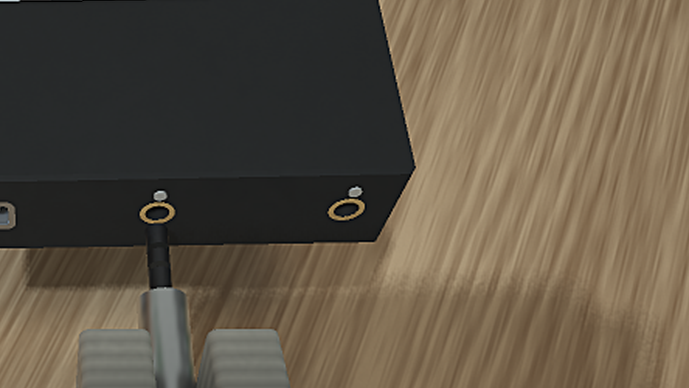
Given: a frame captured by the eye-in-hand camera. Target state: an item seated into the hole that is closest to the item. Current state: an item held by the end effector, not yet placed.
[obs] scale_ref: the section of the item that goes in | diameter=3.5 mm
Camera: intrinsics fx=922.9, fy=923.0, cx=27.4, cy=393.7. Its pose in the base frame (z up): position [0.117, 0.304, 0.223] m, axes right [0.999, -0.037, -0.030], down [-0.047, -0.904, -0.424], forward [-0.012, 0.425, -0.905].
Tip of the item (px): (156, 227)
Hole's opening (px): (157, 213)
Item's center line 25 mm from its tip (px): (167, 364)
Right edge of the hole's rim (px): (169, 211)
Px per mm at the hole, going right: 6.2
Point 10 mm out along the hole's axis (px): (161, 265)
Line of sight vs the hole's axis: 54 degrees

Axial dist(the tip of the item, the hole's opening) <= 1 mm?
No
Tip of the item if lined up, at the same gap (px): (158, 232)
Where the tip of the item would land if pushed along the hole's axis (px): (154, 207)

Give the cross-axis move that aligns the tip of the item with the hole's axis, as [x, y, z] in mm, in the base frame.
[0.6, 0.0, -1.5]

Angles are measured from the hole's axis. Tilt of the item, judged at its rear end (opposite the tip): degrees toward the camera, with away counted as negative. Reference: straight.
2°

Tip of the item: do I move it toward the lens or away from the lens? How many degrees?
Toward the lens, 2°

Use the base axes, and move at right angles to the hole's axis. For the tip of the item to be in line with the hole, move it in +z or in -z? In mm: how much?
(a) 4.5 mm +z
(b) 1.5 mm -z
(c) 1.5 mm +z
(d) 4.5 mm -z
b

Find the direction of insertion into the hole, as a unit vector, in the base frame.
[0.04, 1.00, 0.00]

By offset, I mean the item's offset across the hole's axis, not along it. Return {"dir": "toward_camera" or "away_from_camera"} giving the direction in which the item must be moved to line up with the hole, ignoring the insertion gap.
{"dir": "away_from_camera"}

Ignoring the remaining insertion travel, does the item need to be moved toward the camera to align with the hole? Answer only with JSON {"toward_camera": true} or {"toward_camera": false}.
{"toward_camera": false}

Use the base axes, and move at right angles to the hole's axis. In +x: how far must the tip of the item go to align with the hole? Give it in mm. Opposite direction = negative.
0.6

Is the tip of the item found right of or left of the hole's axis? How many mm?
Left, 0.4 mm
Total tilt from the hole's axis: 2 degrees
